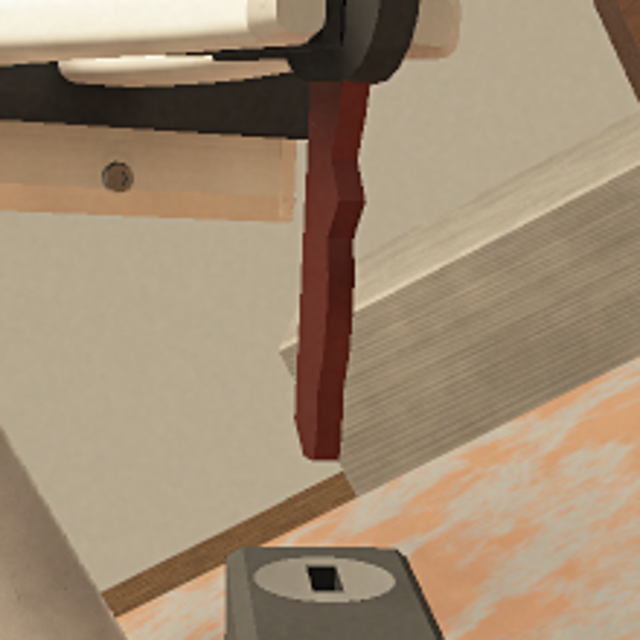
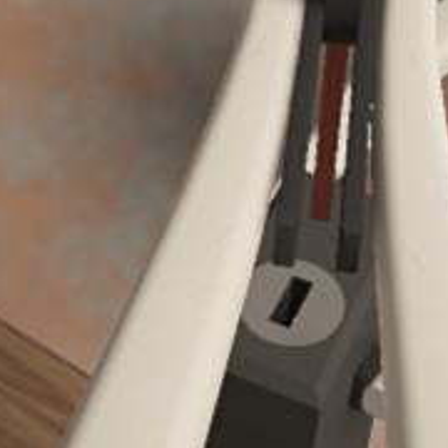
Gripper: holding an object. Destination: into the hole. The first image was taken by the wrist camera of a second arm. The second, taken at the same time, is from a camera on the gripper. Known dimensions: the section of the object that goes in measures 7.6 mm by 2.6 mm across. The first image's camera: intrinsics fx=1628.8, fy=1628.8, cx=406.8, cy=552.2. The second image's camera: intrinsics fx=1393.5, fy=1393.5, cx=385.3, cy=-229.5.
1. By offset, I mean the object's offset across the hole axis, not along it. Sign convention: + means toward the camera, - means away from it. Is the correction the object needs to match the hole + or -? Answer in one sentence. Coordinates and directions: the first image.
The correction is -.
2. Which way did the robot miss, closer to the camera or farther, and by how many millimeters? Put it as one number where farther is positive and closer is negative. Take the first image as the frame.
-3 mm
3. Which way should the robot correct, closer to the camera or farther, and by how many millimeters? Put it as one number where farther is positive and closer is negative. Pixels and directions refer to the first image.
+3 mm
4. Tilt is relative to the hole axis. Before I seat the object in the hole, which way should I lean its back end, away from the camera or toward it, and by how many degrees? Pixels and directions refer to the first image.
Toward the camera, by 3 degrees.
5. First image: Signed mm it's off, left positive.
1 mm
